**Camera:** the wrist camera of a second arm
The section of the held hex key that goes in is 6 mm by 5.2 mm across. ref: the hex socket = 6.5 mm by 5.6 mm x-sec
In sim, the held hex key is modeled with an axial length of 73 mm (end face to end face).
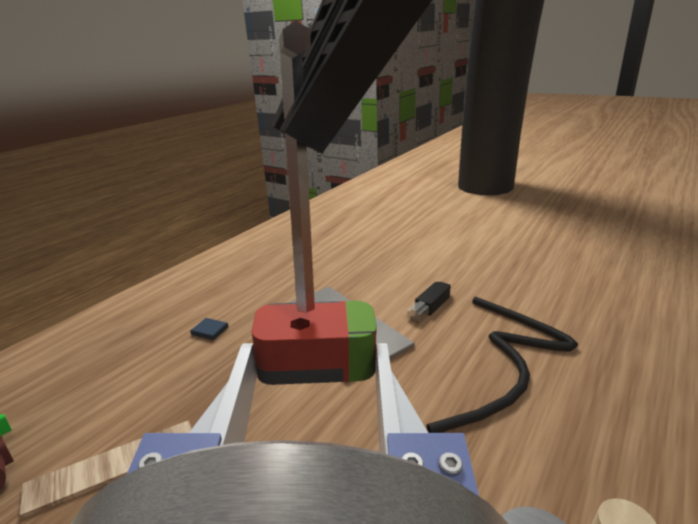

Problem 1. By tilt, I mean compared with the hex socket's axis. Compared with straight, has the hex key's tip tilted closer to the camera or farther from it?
Closer to the camera.

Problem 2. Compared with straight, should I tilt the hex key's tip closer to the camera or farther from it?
Farther from the camera.

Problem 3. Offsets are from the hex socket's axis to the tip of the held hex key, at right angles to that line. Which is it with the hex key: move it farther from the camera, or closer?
Move it closer to the camera, 2.6 mm.

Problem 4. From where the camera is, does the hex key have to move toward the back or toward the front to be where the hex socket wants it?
front

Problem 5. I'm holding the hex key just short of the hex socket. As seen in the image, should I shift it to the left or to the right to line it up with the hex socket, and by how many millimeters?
To the left, 1.9 mm

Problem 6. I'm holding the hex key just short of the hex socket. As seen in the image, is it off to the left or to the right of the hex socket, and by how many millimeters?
To the right, 1.9 mm

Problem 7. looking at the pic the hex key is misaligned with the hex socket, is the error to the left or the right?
to the right
